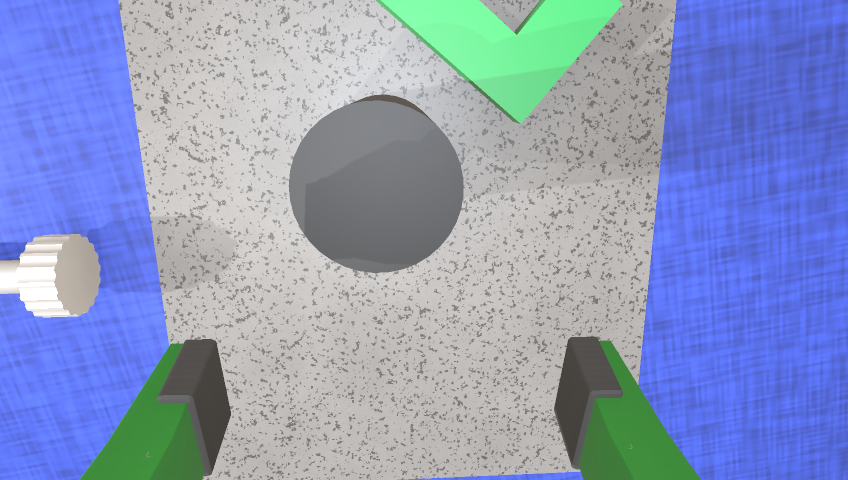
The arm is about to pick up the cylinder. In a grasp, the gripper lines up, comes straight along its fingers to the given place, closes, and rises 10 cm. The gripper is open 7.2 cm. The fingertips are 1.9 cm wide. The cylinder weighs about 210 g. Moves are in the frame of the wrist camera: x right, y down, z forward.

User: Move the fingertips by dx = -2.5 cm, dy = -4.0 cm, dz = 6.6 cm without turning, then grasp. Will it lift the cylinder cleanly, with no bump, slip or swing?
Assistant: No

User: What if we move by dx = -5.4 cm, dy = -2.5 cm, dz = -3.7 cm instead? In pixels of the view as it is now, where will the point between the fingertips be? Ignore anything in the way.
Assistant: (18, 267)

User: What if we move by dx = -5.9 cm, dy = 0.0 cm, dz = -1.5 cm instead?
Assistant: (76, 396)
